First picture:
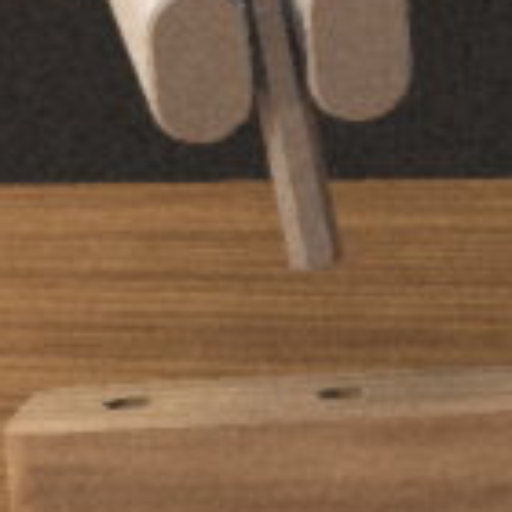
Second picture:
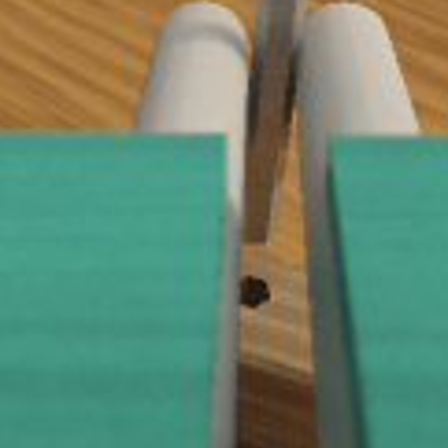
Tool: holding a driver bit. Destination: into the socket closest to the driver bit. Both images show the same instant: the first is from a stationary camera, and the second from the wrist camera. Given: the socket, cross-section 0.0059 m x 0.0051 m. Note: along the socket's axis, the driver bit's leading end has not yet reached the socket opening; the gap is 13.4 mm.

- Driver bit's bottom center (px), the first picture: (318, 265)
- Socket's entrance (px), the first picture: (342, 392)
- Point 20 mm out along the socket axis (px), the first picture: (317, 201)
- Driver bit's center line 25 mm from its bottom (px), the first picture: (268, 31)
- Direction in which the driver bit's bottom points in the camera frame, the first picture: [0.21, 0.98, 0.02]
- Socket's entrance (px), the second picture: (250, 291)
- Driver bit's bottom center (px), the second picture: (255, 232)
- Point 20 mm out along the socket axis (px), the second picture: (249, 198)
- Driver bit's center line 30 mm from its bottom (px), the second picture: (275, 56)
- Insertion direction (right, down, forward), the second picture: [0.04, 0.69, 0.73]
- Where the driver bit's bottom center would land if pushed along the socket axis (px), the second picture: (256, 292)
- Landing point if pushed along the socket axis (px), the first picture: (335, 393)
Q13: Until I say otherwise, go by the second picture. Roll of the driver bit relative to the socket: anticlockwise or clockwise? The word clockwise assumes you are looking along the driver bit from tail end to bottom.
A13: Anticlockwise
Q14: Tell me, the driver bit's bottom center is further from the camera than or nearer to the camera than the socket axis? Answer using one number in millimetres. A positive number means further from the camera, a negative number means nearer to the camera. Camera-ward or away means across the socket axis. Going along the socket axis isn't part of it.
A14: 0
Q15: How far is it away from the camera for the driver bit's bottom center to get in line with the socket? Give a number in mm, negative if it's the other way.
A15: 0
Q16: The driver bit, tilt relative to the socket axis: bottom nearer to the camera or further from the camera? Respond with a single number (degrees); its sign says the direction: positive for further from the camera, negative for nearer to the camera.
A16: -2
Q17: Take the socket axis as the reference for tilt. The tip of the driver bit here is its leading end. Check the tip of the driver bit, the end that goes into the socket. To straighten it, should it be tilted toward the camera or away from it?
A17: Away from it
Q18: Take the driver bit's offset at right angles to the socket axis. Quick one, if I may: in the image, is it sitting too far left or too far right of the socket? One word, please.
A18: right
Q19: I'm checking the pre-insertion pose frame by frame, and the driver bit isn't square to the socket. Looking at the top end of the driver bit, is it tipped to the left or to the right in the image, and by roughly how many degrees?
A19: To the right, about 5°
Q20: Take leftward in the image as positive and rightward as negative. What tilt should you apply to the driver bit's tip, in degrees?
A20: -5°
